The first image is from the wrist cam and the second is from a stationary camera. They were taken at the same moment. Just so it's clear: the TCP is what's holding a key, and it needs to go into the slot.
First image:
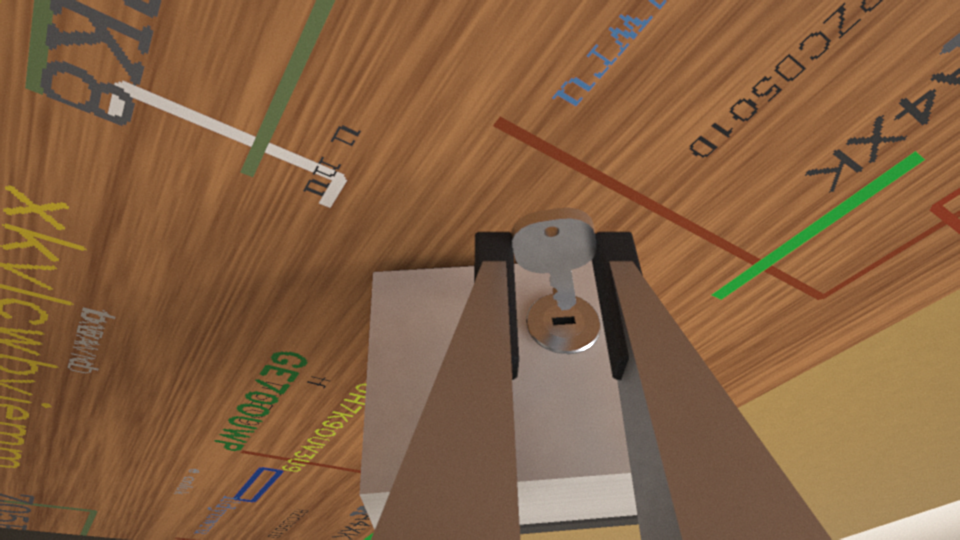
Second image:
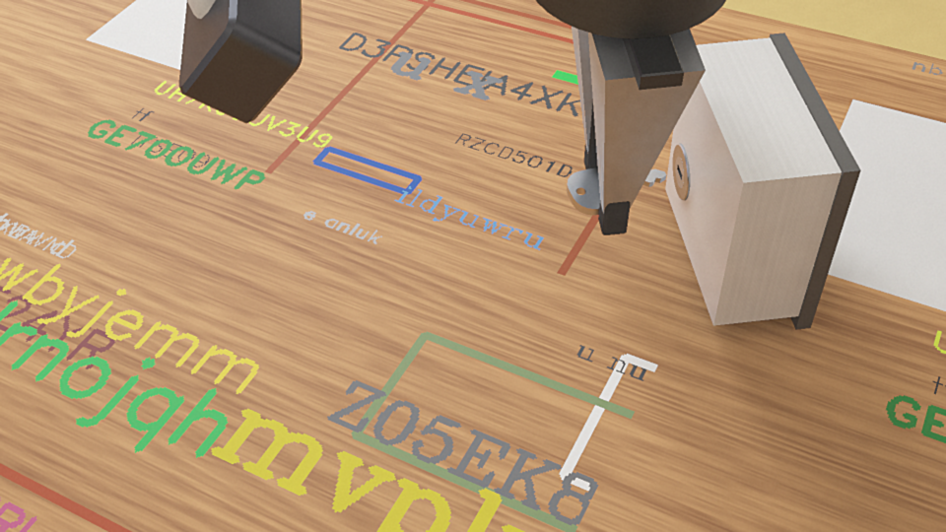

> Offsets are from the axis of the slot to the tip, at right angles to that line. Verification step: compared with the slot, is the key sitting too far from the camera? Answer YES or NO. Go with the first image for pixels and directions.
YES
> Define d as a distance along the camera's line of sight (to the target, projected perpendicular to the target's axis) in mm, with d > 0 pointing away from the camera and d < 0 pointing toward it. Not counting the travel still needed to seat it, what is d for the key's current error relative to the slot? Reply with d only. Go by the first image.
1.0
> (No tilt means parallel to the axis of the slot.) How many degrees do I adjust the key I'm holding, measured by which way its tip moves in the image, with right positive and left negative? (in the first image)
-10.9°
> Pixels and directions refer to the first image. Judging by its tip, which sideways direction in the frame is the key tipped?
Right
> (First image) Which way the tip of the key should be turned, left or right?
It should be turned to the left.
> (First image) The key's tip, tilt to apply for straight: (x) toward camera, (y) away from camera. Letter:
x
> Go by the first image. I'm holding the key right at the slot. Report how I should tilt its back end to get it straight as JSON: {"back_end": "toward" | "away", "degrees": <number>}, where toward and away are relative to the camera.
{"back_end": "away", "degrees": 7.3}
